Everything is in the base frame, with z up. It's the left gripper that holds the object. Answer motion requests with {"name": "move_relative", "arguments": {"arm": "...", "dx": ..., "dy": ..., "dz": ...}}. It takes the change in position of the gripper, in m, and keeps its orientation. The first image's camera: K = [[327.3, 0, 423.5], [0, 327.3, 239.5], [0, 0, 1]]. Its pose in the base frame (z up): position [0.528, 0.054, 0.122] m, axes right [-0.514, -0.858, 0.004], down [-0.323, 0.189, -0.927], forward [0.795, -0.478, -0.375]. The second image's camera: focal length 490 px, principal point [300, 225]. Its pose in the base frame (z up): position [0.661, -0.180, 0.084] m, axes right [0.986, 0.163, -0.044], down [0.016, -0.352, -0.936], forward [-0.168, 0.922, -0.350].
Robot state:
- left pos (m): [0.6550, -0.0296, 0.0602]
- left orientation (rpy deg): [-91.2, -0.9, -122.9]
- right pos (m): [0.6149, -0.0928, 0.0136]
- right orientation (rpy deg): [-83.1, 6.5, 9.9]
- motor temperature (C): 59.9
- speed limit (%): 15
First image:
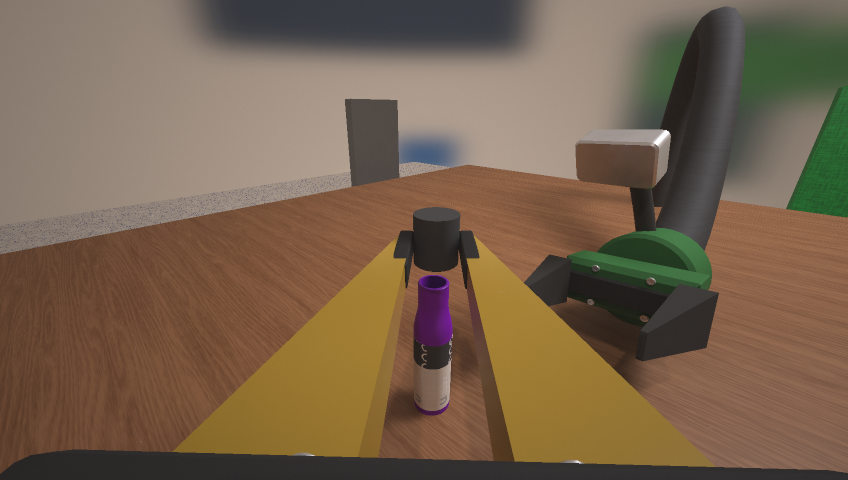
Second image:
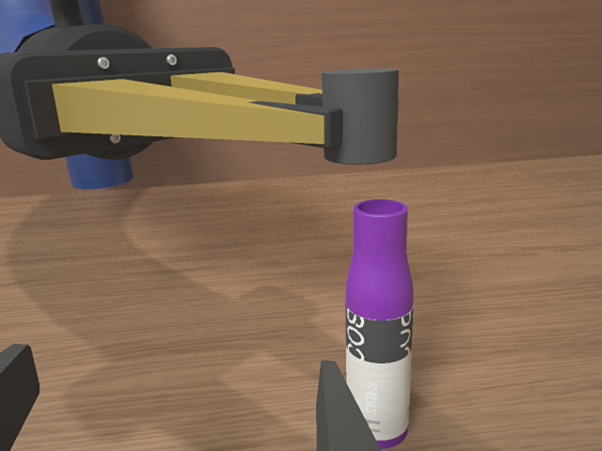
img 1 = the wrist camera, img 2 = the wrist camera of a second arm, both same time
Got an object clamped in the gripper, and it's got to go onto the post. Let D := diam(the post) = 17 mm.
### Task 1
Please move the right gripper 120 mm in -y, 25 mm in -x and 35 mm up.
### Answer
{"name": "move_relative", "arguments": {"arm": "right", "dx": -0.0250, "dy": -0.1200, "dz": 0.0350}}
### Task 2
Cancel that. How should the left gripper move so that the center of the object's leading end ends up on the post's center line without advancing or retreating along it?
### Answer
{"name": "move_relative", "arguments": {"arm": "left", "dx": 0.0065, "dy": -0.0031, "dz": 0.0000}}
